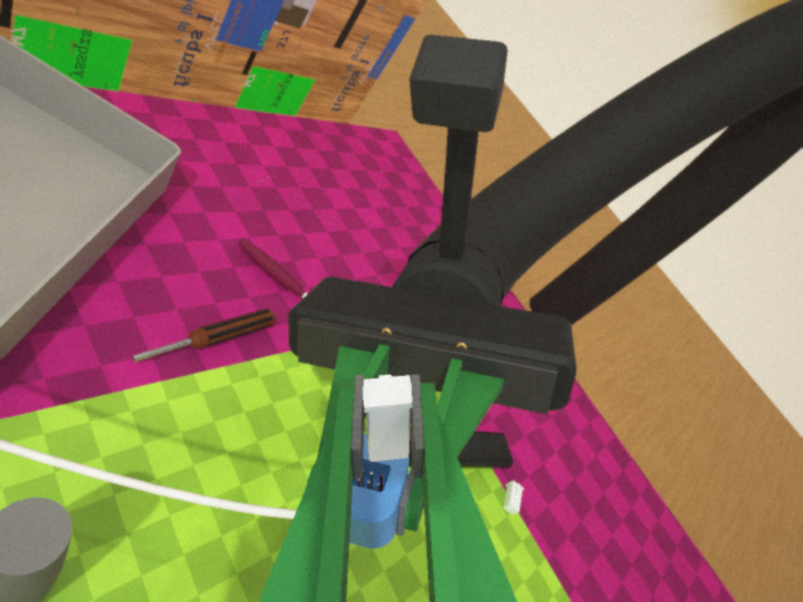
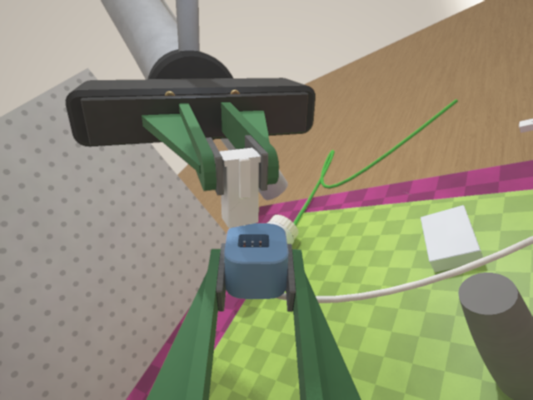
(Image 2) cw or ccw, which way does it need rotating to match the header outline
cw
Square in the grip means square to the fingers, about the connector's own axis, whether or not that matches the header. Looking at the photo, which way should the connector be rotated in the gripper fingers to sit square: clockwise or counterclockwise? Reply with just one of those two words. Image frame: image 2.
clockwise
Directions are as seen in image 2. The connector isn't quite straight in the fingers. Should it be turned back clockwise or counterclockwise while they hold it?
It should be turned back clockwise, 7 degrees.
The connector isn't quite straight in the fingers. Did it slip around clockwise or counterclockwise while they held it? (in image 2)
It slipped around counterclockwise, 7 degrees.
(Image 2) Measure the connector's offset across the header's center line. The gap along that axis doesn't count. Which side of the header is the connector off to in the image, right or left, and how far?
Left, 5.0 mm
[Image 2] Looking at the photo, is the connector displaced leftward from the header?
Yes
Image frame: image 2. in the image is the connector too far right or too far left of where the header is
too far left
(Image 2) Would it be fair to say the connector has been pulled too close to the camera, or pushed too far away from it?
pulled
